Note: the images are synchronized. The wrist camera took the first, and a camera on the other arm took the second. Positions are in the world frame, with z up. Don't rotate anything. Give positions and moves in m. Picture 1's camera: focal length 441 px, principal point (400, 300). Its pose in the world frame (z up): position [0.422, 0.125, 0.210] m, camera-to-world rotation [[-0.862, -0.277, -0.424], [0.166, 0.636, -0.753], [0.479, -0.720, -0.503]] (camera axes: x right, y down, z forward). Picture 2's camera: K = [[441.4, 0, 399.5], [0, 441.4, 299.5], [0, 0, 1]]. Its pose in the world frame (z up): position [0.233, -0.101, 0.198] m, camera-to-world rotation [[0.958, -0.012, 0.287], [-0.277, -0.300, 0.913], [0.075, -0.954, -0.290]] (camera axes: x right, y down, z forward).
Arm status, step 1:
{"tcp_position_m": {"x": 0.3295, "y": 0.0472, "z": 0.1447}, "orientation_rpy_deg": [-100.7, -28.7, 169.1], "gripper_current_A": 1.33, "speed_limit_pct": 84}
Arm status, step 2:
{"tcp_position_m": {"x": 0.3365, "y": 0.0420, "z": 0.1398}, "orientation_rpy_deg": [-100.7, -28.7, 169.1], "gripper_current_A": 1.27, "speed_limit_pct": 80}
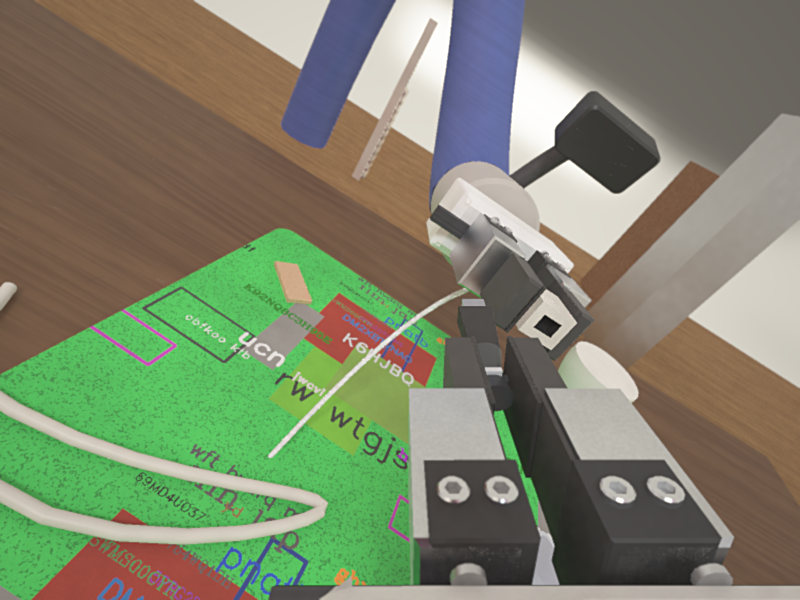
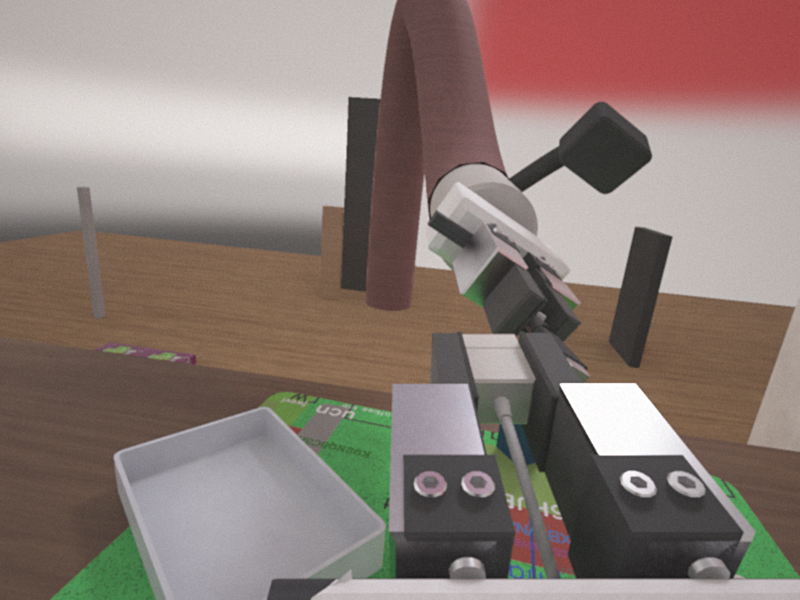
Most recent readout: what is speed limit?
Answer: 80%
